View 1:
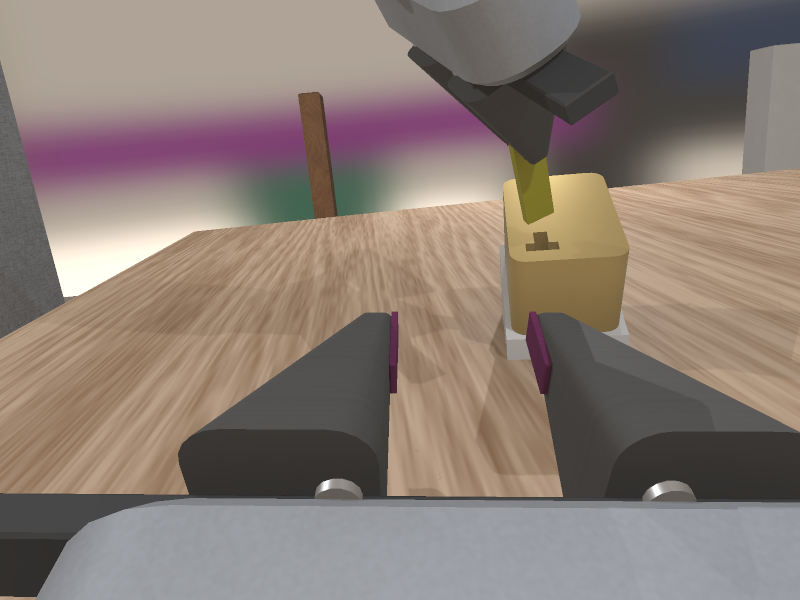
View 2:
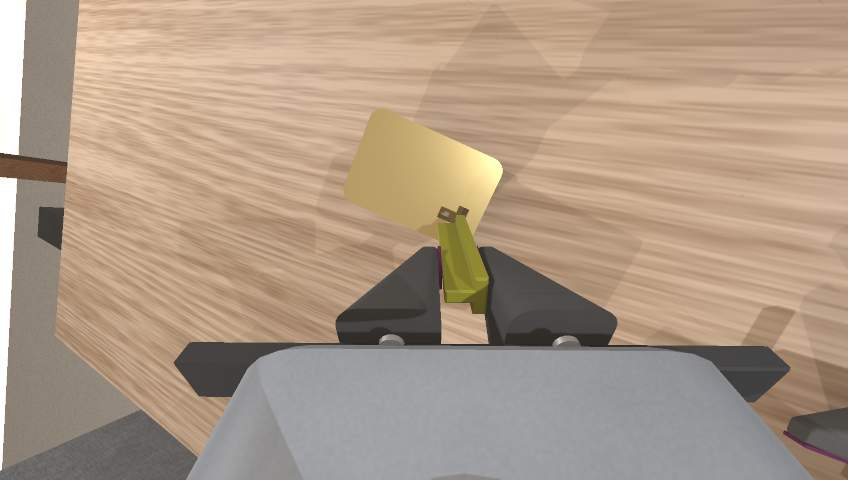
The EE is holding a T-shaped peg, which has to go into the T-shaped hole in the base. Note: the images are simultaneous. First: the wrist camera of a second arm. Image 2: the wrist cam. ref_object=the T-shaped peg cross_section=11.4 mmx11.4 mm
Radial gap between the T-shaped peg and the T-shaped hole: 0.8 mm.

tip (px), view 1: [534, 212]
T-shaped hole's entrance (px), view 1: [541, 240]
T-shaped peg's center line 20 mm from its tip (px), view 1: [526, 170]
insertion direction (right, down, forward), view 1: [0.14, 0.76, 0.64]
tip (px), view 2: [450, 227]
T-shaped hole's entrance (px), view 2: [451, 216]
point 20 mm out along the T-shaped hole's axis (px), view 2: [454, 223]
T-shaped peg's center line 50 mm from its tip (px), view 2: [463, 285]
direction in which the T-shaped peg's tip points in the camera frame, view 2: [0.01, -0.37, 0.93]
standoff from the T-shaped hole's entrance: 14 mm
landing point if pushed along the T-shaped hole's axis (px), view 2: [448, 222]
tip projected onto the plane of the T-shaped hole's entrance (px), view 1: [533, 241]
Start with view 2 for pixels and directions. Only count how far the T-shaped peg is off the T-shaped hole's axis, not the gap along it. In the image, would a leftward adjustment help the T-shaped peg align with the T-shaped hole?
No
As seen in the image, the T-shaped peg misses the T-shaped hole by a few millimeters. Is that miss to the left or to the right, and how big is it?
To the left, 1 mm
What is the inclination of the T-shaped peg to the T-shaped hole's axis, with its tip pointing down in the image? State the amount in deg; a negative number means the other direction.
-10
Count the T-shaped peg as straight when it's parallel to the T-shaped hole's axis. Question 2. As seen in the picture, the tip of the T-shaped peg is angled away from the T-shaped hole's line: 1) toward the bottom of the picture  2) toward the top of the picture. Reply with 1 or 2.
2
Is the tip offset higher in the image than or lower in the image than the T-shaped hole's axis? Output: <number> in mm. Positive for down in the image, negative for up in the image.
3
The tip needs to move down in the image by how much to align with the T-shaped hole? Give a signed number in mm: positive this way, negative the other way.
-3
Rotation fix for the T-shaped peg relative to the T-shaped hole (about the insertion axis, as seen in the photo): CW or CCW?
CW
